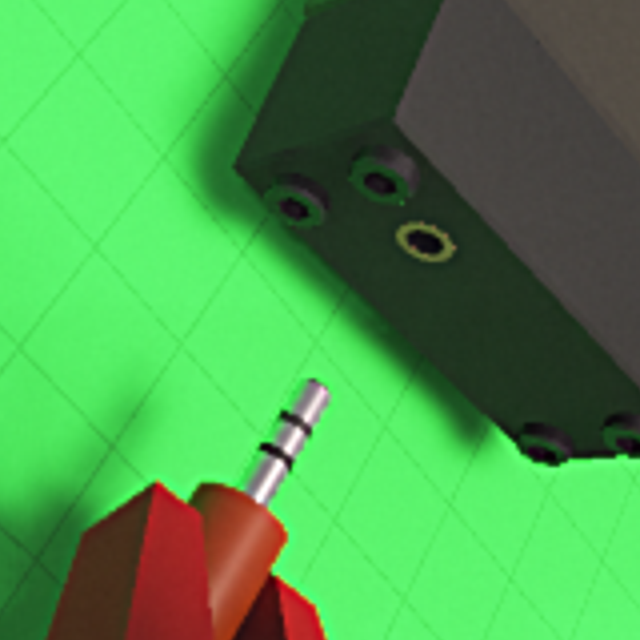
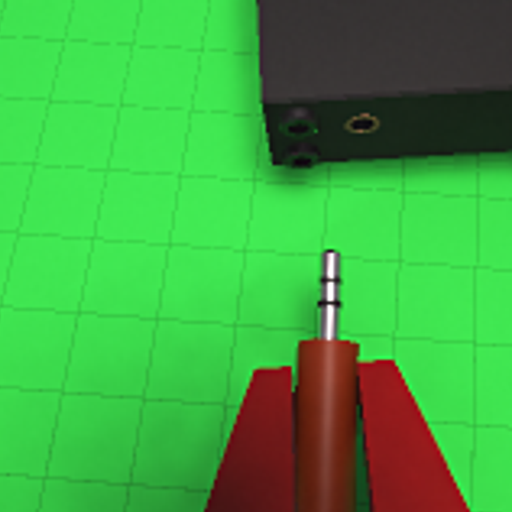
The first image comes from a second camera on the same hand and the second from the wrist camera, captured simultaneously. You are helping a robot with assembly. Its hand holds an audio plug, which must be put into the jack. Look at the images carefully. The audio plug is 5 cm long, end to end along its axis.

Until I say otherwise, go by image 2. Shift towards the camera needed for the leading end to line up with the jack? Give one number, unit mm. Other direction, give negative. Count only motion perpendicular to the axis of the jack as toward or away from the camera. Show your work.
Image 2: leading end at (331, 252), jack at (362, 124)
Image 1: leading end at (317, 387), jack at (424, 242)
Let g be the gap along the axis, d the offset away from image 2's camera, and s the offset to the right in image 2
s ≈ -6.6 mm
In image 2 it looks 18.8 mm out along the axis: 0.88 g + 0.48 d + 0.01 s = 18.8
In image 1 it looks -4.3 mm across the axis (right is positive): -0.6 d + 0.8 s = -4.3
Solving: g = 22.3 mm, d = -1.6 mm
Answer: -1.6
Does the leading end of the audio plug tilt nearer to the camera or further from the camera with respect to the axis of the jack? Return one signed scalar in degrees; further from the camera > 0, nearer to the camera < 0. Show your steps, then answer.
If it were straight, the audio plug would be seen about 70° from end-on
It's seen about 76° from end-on
Its back end leans 76 - 70 = 6° further from the camera, so its leading end points nearer to the camera
Answer: -6
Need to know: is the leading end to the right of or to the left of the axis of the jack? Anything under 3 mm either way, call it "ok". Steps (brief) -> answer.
Leading end at (331, 252), jack at (362, 124)
Gap along the axis ≈ 22.4 mm
Pushed straight in, it lands at (322, 122)
Its miss has a component of 40.1 px to the left
Scale that way ≈ 6.09 px/mm
Offset = 40.1 / 6.09 = 6.6 mm
Answer: Left
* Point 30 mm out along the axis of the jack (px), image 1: (325, 500)
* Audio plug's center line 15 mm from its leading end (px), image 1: (236, 523)
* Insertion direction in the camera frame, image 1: [0.37, -0.79, 0.50]
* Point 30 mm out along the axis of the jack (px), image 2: (378, 299)
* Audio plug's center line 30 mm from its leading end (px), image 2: (324, 455)
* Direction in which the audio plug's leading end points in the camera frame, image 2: [0.03, -0.96, 0.28]
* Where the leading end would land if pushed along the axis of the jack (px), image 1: (394, 197)
